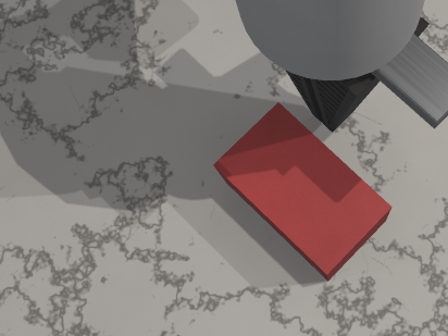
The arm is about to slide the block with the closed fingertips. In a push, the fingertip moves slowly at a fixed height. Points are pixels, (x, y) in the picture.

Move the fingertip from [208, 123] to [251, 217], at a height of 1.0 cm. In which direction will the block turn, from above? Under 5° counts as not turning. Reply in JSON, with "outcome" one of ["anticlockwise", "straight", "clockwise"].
{"outcome": "anticlockwise"}
